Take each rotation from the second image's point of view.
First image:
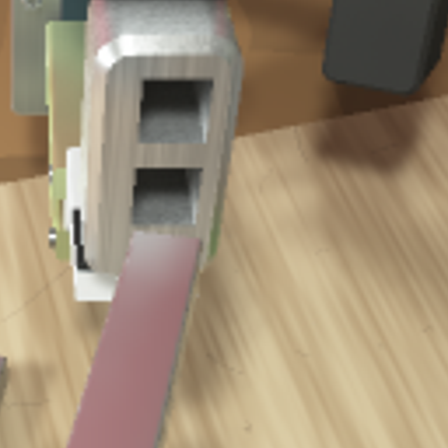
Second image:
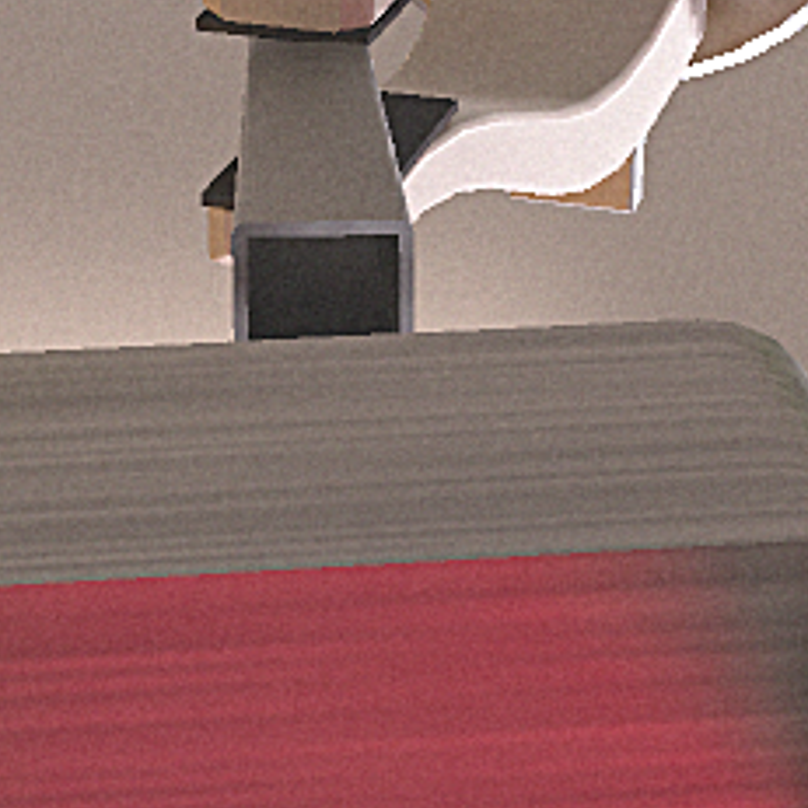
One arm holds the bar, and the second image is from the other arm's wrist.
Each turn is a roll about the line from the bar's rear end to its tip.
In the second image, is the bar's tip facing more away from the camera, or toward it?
Toward
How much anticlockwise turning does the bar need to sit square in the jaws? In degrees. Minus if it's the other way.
-0.6
